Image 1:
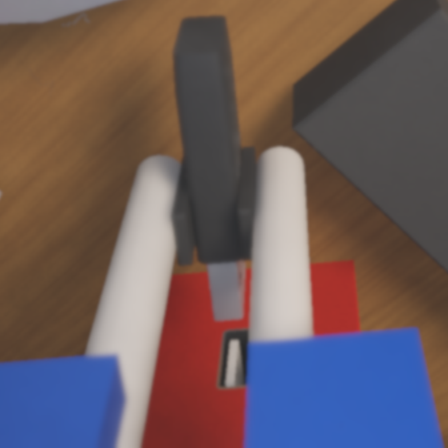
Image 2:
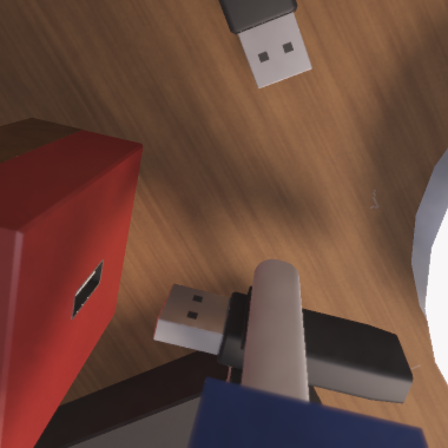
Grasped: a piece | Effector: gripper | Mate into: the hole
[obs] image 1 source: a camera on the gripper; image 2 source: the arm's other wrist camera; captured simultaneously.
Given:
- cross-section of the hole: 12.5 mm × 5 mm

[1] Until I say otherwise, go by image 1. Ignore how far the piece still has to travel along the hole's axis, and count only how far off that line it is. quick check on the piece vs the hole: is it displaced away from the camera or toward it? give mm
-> toward the camera, 1 mm
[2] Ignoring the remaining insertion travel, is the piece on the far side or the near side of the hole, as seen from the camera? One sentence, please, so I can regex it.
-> It is on the near side.
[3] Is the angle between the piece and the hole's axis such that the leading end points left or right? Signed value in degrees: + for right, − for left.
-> -1
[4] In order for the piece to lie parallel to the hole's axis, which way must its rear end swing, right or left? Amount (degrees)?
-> Left, 1°
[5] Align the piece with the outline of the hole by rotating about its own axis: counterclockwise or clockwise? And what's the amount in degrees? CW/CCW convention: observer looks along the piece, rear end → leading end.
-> Clockwise, 2°
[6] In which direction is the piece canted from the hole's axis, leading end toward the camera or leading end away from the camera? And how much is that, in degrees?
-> Away, 1°
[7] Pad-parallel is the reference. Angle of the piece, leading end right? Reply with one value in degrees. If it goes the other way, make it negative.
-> 0
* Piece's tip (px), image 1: (230, 294)
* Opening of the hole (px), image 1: (236, 357)
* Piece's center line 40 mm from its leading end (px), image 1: (205, 77)
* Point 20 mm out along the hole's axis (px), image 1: (223, 265)
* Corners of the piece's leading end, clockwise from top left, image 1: (219, 270), (245, 268), (242, 319), (214, 322)
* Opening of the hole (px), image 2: (88, 287)
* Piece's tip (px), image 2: (163, 309)
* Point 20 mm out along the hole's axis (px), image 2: (192, 309)
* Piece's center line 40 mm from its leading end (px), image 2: (365, 358)
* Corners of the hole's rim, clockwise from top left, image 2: (102, 260), (99, 282), (72, 318), (75, 293)
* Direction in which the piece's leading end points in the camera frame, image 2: [-0.97, -0.25, -0.05]
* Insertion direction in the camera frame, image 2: [-0.97, -0.23, -0.05]
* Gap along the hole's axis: 15 mm
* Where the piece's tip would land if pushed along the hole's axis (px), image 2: (86, 292)
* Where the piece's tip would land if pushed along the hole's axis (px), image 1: (240, 361)
